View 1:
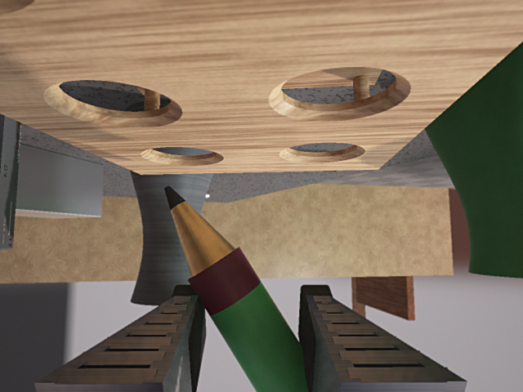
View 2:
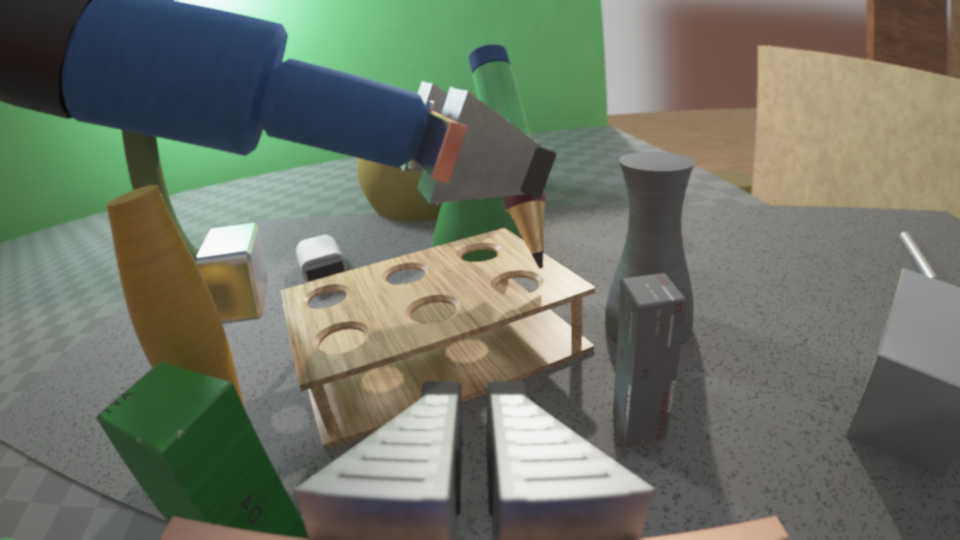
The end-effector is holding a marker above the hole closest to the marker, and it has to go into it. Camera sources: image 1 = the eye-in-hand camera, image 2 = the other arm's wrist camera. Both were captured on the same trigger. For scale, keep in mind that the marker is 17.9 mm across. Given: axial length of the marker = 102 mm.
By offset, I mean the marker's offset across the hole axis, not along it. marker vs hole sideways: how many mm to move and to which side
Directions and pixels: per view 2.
10.4 mm, left
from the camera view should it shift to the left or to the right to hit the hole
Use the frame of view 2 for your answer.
to the left
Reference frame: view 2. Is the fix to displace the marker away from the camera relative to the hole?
Yes
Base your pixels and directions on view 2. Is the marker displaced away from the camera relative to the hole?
No
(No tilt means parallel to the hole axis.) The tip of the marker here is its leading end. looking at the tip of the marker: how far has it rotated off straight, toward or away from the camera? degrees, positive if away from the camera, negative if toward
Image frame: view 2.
-31°
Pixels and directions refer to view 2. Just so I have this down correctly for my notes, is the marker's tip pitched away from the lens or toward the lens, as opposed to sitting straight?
Toward
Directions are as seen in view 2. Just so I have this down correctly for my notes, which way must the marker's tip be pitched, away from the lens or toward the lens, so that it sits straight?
Away
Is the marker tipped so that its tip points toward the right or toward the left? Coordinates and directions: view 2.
Its tip points toward the right.
